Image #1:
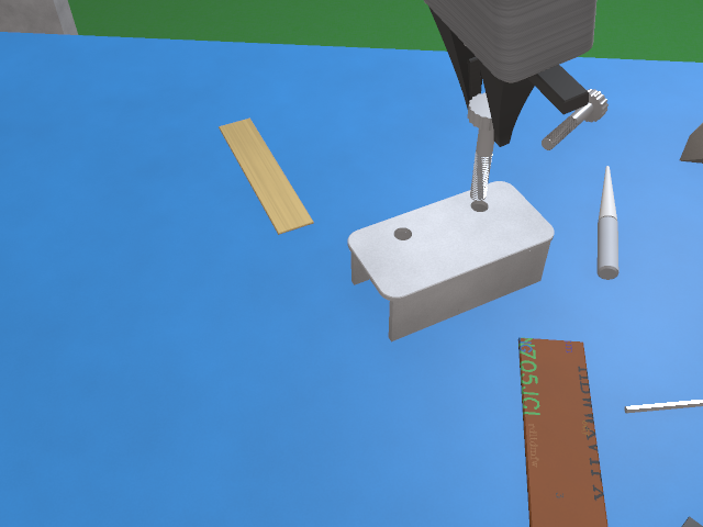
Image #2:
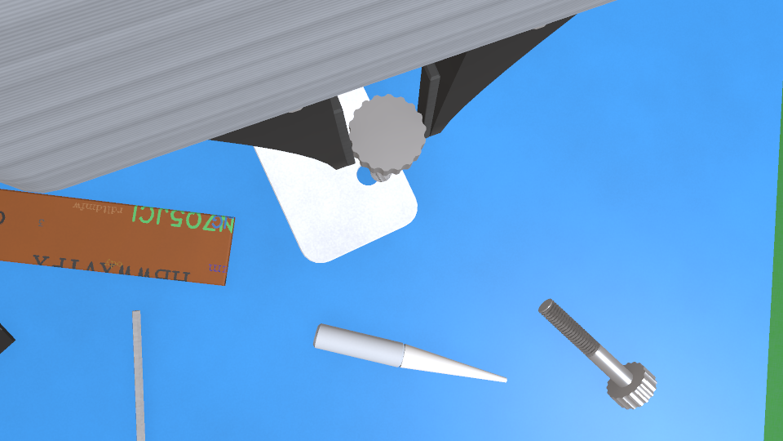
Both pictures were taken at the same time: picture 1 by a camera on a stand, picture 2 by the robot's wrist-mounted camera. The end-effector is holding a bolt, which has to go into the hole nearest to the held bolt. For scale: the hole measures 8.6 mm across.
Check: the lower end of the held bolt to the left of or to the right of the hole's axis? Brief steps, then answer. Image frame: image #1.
Lower end at x=477, y=196, hole at x=479, y=206
Gap along the axis ≈ 2.3 mm
Pushed straight in, it lands at x=477, y=199
Its miss has a component of 3.2 px left
Scale that way ≈ 2.08 px/mm
Offset = 3.2 / 2.08 = 1.5 mm
Final answer: left
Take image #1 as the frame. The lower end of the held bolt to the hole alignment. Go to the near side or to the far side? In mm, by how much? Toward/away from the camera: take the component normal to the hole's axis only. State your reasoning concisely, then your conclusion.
Lower end at x=477, y=196, hole at x=479, y=206
Gap along the axis ≈ 2.3 mm
Pushed straight in, it lands at x=477, y=199
Its miss has a component of 6.1 px to the far side
Scale that way ≈ 1.38 px/mm
Offset = 6.1 / 1.38 = 4.4 mm
Final answer: near side, 4.4 mm
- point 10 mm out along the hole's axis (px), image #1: x=481, y=190
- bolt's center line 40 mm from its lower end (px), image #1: x=487, y=129
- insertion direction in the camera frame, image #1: [0.01, 0.68, 0.73]
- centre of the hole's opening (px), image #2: x=368, y=174
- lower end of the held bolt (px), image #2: x=380, y=171
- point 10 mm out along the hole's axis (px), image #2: x=368, y=168
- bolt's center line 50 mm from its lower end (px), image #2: x=386, y=135
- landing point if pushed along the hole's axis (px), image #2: x=380, y=172
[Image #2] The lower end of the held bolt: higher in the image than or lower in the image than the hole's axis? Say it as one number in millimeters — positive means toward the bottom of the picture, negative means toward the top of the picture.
-0.5
